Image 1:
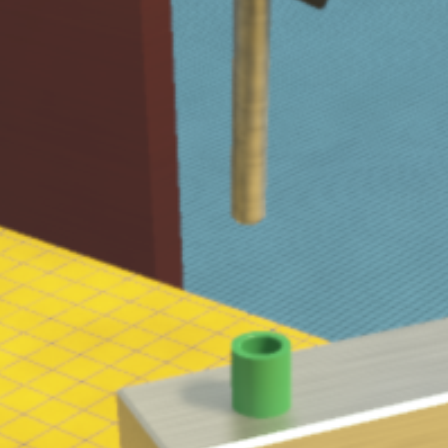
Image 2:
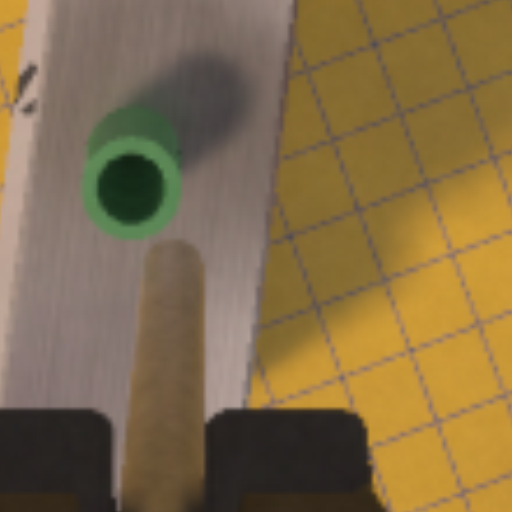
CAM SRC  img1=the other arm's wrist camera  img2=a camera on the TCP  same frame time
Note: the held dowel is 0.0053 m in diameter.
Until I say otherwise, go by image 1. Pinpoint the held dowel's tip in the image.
(247, 219)
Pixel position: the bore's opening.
(261, 344)
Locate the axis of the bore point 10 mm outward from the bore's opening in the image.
(260, 284)
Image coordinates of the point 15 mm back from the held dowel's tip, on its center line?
(249, 118)
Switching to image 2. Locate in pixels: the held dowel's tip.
(173, 267)
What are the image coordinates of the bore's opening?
(131, 188)
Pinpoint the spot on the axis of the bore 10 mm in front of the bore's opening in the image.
(129, 226)
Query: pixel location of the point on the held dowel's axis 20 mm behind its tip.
(167, 385)
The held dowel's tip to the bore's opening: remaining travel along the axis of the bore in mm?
18.7 mm
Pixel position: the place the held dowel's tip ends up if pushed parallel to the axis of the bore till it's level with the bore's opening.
(171, 190)
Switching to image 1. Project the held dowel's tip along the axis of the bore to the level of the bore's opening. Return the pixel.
(249, 334)
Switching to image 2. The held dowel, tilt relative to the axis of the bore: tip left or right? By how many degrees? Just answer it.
2° right
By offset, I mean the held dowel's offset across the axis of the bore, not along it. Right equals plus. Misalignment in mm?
3.9 mm
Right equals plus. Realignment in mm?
-3.9 mm
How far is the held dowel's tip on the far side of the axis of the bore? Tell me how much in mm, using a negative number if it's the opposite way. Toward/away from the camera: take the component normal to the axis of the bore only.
0.1
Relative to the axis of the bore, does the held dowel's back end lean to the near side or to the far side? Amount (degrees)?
1° to the far side
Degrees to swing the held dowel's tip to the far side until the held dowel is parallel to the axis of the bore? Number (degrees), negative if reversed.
1
